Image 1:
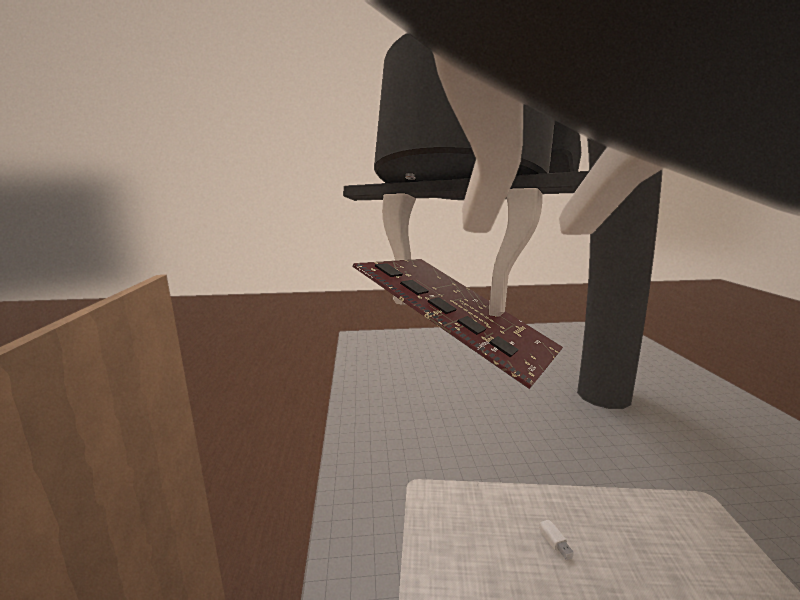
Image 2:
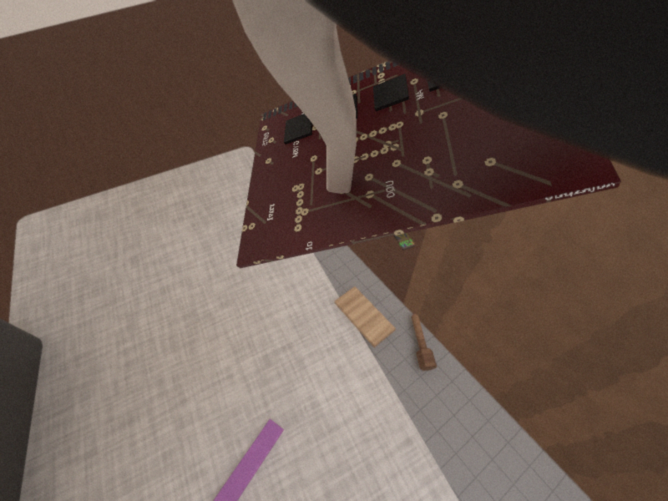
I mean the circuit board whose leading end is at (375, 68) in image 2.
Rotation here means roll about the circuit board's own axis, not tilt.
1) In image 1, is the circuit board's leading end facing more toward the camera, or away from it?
Toward
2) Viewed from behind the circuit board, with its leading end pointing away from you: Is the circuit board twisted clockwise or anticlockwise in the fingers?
Anticlockwise
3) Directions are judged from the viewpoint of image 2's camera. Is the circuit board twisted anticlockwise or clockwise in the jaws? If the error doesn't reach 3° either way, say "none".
Anticlockwise
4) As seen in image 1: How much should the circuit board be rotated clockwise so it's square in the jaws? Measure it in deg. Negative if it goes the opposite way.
-26.0
